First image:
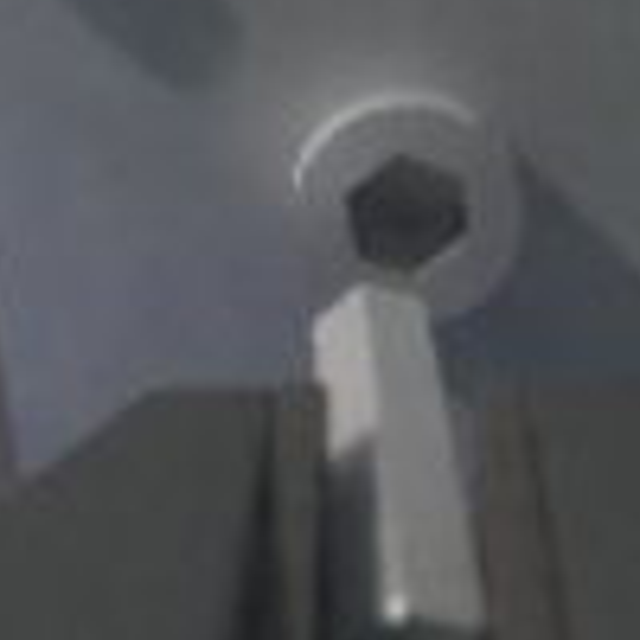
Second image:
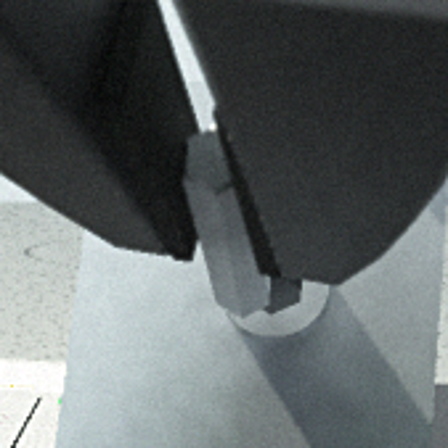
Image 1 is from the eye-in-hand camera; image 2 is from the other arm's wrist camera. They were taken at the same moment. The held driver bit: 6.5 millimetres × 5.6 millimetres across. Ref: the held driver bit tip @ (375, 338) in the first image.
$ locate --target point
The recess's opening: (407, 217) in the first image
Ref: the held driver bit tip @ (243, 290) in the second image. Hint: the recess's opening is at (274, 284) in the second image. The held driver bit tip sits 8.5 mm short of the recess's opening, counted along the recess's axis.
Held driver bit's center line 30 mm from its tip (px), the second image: (223, 190)
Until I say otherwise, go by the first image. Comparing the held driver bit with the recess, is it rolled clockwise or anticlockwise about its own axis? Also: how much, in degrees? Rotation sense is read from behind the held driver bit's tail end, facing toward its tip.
Anticlockwise, 4°
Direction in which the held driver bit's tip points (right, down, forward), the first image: [-0.05, -0.16, 0.99]
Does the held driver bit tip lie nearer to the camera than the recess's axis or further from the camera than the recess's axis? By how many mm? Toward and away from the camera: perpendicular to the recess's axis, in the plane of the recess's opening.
Further, 3.7 mm
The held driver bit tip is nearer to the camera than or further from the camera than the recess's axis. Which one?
Further
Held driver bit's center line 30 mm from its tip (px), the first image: (408, 590)
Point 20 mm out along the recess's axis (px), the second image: (262, 225)
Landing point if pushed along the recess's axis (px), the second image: (249, 312)
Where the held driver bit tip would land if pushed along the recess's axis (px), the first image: (372, 285)
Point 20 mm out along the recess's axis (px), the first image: (421, 344)
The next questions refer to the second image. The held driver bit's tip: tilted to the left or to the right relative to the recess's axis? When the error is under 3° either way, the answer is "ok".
ok
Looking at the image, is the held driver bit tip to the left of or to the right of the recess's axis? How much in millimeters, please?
Left, 3.4 mm
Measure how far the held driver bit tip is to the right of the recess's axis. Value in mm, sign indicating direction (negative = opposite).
-3.4
